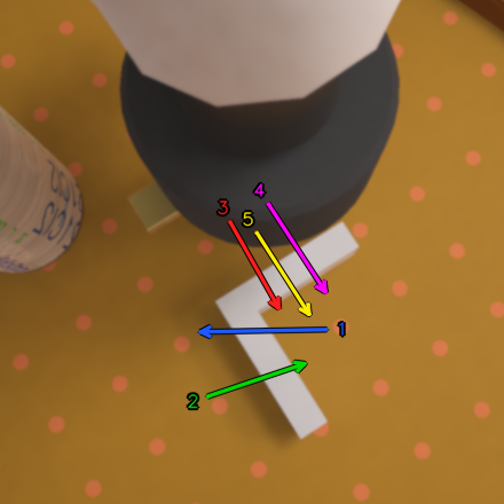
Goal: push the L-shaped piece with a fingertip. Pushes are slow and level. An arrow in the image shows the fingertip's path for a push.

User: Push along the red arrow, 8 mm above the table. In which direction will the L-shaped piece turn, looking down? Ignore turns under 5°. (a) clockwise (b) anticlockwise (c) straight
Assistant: c
